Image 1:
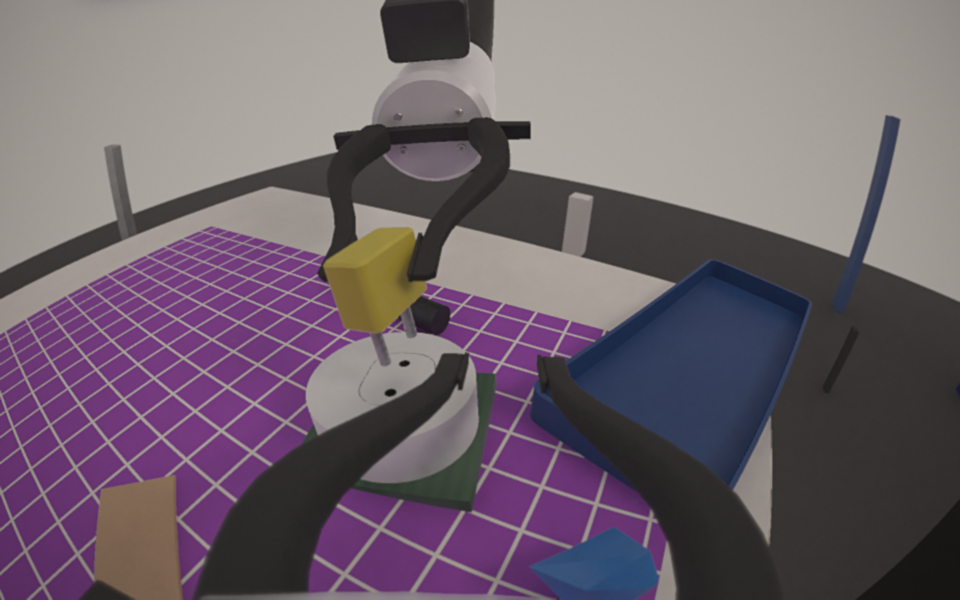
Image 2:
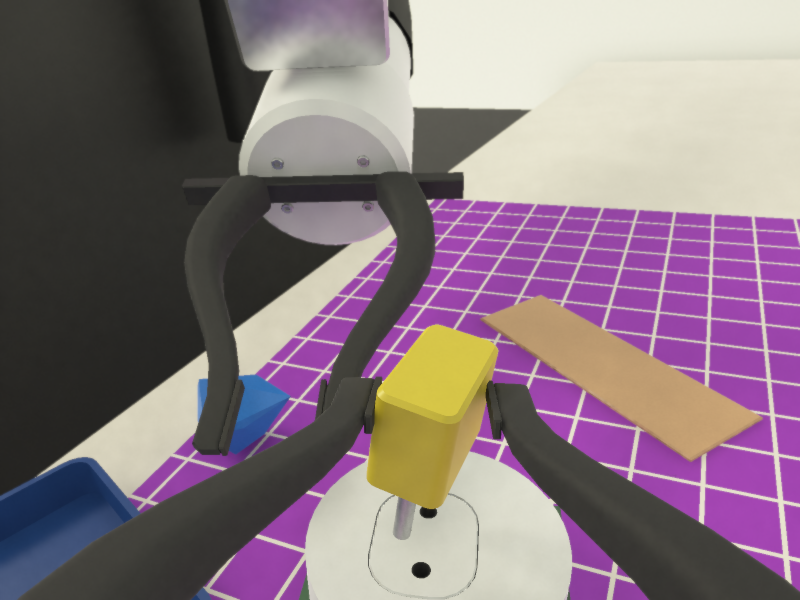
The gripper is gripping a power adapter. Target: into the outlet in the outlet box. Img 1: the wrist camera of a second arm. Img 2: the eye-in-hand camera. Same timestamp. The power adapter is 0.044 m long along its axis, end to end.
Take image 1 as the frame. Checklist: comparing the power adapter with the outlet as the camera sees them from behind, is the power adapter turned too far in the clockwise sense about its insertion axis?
Yes
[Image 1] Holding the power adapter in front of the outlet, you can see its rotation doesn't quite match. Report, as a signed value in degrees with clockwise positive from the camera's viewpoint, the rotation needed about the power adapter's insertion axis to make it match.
-16 degrees
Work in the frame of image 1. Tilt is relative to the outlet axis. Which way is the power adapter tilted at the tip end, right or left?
Right
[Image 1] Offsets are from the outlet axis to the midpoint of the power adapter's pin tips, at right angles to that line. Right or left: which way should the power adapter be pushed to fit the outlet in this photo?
It should be pushed to the left.
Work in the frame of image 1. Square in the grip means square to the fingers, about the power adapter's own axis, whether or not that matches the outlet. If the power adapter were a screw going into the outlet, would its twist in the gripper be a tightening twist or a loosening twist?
It would be a tightening twist of 20 degrees.
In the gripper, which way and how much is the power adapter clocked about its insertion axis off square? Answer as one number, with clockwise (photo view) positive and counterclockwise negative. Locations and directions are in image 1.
20°
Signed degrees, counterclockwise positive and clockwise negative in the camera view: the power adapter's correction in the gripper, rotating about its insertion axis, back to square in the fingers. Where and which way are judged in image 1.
20°
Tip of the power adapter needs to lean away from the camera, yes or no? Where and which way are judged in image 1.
Yes
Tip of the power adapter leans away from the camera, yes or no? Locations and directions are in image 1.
No
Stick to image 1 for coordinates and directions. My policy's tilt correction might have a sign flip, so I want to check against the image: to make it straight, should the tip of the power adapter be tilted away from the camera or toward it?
The tip should be tilted away from the camera.
